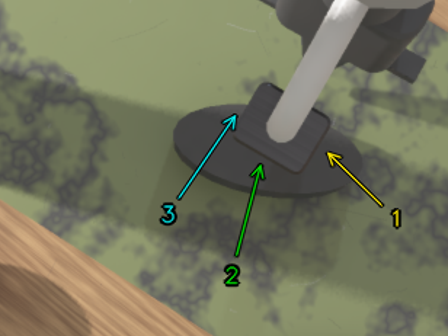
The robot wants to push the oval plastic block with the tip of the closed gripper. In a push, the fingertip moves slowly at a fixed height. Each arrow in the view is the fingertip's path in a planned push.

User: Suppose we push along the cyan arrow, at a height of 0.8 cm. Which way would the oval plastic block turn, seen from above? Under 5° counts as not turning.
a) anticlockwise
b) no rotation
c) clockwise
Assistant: c
